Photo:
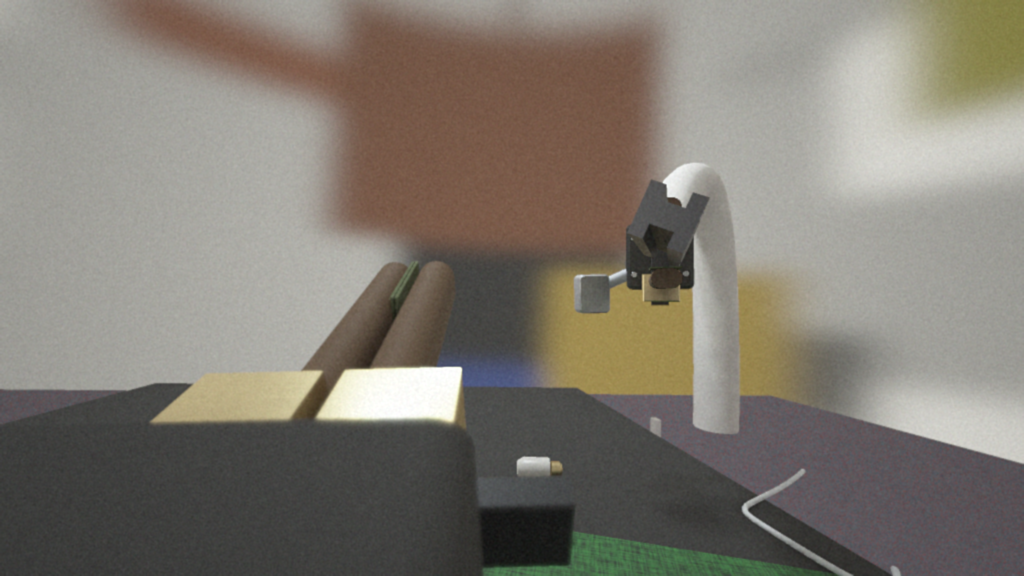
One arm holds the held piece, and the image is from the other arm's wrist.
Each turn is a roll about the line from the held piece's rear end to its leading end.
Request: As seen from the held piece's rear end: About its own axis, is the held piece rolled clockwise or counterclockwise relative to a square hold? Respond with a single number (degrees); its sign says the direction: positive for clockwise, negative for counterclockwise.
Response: -24
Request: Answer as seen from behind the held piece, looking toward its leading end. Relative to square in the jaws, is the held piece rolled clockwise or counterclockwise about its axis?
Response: counterclockwise
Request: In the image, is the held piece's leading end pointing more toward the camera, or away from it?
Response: toward
